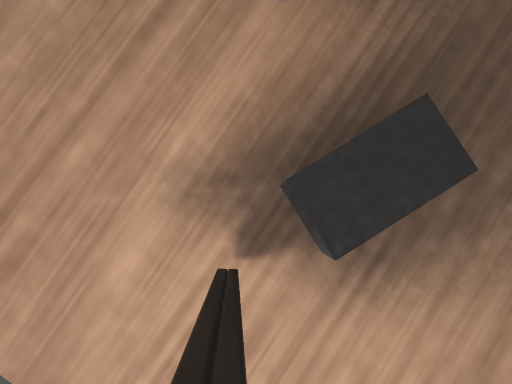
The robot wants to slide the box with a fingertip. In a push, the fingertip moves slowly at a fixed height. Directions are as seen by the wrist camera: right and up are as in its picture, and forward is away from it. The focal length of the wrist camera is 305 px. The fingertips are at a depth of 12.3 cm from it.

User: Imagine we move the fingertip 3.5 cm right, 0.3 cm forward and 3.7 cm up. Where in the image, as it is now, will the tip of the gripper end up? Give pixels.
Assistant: (313, 184)

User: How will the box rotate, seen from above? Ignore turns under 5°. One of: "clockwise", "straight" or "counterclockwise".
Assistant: clockwise
